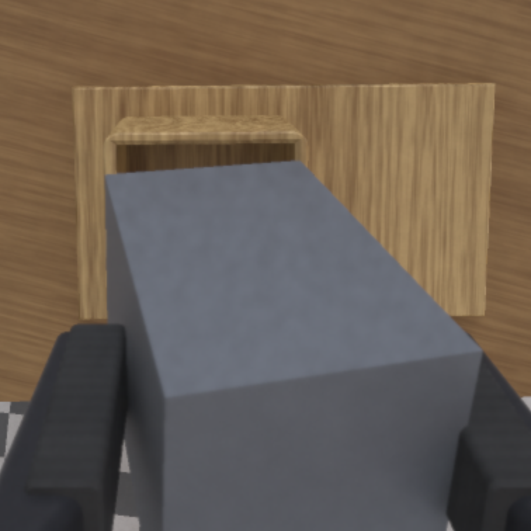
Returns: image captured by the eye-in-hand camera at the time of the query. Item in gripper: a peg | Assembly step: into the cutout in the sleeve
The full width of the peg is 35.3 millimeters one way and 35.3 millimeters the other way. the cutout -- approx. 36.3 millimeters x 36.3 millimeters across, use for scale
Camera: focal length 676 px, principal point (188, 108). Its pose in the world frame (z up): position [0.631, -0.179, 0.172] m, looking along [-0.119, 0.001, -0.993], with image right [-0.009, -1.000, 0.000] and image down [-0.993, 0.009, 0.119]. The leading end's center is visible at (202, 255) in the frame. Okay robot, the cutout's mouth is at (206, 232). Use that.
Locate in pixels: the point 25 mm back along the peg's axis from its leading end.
(243, 343)
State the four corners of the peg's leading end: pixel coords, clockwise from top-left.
(104, 174), (300, 160), (286, 324), (107, 347)
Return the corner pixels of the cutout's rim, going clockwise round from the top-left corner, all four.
(115, 145), (296, 143), (294, 317), (118, 318)
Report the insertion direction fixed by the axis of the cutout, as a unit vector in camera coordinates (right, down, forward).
[0.00, -0.12, 0.99]
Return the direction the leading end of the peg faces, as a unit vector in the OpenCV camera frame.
[-0.23, -0.32, 0.92]
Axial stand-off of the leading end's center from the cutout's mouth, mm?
14 mm
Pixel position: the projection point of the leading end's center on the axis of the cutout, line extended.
(208, 255)
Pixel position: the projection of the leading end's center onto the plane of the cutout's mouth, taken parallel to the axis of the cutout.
(201, 232)
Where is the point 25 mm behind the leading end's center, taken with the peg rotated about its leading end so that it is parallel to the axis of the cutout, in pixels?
(206, 312)
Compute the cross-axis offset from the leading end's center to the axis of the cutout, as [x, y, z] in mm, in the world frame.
[-0.1, -1.0, 0.0]
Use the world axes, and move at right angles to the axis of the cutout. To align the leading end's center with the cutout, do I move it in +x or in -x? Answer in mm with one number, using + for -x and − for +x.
0
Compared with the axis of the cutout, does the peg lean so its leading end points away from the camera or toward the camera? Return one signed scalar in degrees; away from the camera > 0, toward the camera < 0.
-13.4
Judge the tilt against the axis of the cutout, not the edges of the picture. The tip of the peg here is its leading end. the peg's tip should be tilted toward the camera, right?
no
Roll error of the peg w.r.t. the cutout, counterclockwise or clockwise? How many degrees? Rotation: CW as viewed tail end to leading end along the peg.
Clockwise, 0.5 degrees
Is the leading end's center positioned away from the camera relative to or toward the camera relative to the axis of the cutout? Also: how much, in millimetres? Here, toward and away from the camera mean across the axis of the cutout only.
0 mm
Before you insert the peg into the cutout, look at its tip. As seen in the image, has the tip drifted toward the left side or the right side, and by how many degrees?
The left side, 12.1 degrees
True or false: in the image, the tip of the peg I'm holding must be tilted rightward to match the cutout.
True
